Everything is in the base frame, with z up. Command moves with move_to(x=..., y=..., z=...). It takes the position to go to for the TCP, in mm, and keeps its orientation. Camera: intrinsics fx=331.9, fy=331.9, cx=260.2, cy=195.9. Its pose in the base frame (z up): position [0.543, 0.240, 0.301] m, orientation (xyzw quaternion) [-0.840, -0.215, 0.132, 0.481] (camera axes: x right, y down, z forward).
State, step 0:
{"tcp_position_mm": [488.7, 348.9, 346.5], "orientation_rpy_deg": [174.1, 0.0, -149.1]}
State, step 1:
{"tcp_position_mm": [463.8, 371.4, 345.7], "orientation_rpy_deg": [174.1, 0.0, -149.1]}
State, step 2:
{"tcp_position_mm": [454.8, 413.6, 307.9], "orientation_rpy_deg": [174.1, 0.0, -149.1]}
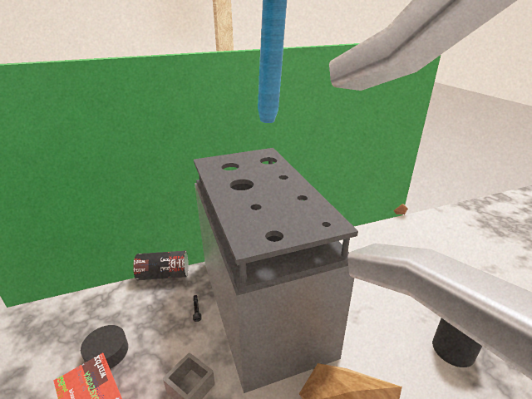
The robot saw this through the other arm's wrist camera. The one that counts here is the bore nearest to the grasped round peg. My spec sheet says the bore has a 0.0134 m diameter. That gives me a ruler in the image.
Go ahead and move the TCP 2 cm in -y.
move_to(x=454.8, y=393.6, z=307.9)

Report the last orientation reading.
[174.1, 0.0, -149.1]
